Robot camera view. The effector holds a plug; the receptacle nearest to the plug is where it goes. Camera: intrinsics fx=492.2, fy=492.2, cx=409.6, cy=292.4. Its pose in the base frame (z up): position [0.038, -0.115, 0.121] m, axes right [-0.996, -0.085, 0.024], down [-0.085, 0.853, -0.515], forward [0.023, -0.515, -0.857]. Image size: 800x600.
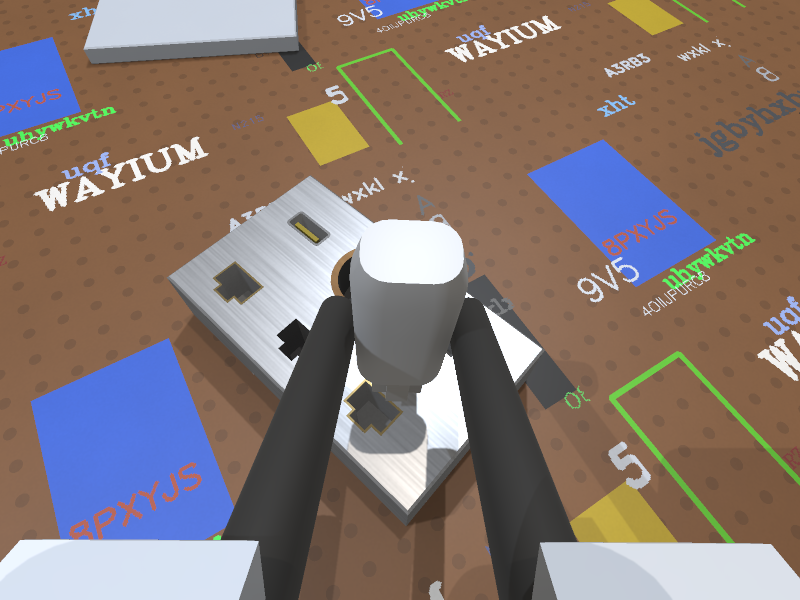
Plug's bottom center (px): (396, 379)
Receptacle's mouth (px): (373, 406)
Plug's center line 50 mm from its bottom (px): (409, 272)
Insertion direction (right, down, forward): [-0.02, 0.51, 0.86]
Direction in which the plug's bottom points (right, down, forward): [-0.06, 0.48, 0.87]
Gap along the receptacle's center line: 6.4 mm
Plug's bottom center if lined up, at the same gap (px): (372, 397)
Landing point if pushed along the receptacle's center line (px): (396, 388)
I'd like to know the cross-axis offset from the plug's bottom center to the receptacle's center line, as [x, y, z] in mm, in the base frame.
[5.3, 5.1, 0.0]
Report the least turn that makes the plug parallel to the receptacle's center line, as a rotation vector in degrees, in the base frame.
[2, 2, 0]
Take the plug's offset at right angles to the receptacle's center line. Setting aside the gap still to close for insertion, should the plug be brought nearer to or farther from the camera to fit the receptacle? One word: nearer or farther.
nearer
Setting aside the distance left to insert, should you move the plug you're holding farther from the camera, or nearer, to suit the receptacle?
Nearer
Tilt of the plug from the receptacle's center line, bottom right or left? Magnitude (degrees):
Left, 2.1°
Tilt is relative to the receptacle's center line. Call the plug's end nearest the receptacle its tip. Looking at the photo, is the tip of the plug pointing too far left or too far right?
It's pointing too far left.
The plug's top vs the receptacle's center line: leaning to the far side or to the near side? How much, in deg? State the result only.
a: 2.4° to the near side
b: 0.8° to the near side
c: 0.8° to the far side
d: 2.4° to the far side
a
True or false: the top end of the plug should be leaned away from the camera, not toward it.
True
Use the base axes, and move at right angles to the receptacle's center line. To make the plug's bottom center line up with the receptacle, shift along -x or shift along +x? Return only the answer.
+x
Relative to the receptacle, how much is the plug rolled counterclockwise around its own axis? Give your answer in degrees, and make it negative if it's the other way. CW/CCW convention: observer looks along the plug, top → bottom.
41.8
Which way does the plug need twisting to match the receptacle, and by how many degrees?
Clockwise, 41.8°
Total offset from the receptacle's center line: 7.4 mm
